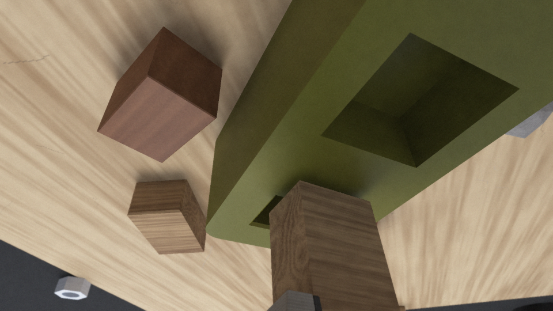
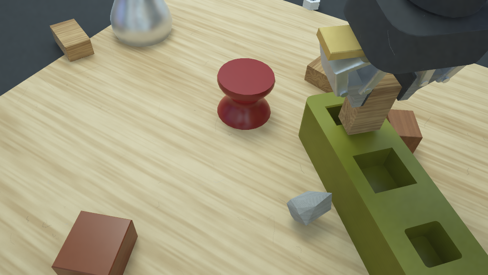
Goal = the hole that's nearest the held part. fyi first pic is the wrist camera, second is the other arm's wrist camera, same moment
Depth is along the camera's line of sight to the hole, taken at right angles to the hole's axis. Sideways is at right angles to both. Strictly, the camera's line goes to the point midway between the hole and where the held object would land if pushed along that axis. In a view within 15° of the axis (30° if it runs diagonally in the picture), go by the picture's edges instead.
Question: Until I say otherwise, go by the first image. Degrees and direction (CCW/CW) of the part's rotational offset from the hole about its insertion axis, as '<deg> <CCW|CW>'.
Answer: 2 CW
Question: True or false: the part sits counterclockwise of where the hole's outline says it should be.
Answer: False.
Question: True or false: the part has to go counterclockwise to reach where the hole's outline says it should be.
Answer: True.
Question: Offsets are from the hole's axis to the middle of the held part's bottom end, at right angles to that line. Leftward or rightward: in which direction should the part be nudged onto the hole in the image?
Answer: Leftward
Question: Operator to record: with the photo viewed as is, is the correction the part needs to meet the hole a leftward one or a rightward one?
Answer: Leftward
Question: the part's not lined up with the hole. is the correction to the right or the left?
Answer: to the left
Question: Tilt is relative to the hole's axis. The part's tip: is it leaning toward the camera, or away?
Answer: away
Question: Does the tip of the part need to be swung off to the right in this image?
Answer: Yes.
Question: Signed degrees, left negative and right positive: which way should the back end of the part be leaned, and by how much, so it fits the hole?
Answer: -2°
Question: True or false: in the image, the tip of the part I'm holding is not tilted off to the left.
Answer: False
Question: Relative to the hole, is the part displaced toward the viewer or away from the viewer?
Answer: Toward the viewer
